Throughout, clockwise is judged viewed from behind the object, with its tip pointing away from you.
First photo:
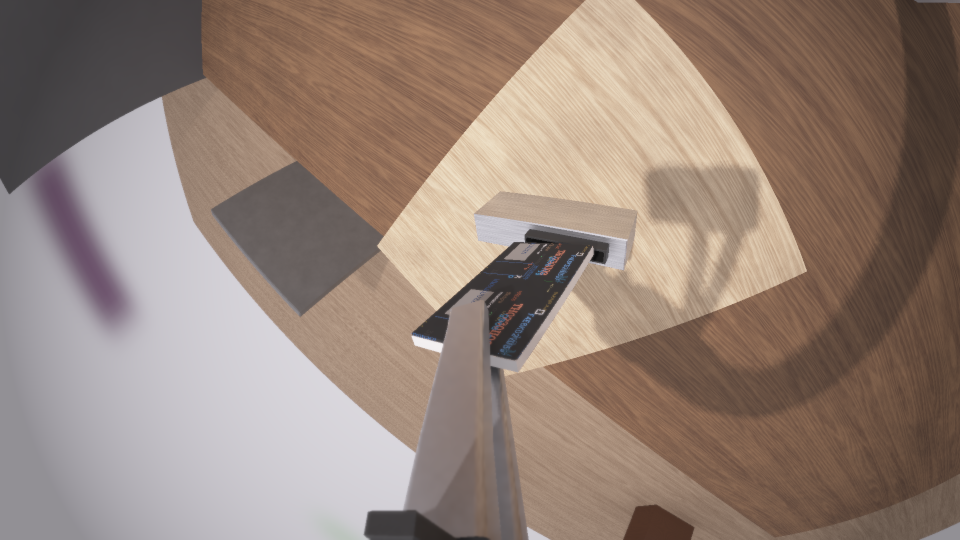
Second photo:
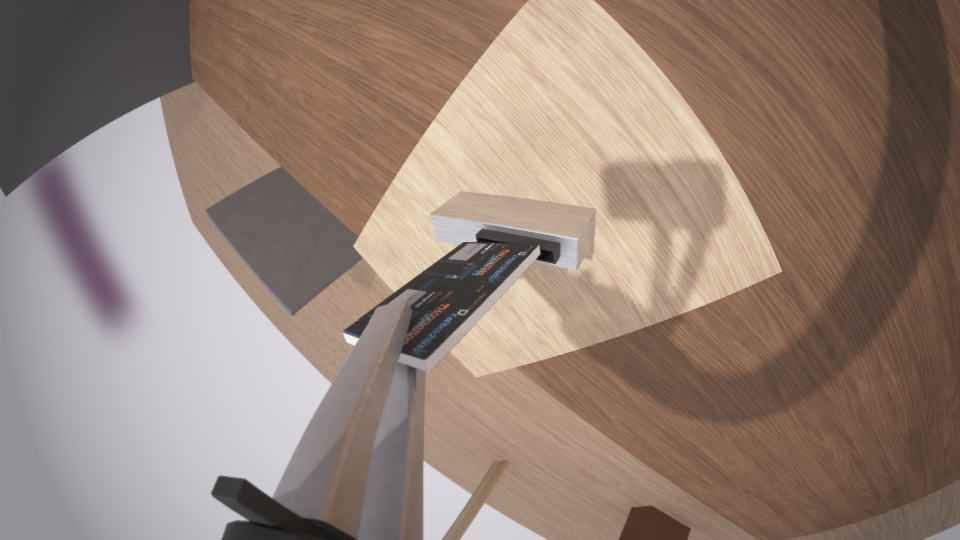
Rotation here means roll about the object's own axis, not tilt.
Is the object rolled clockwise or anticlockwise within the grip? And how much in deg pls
clockwise, 4°
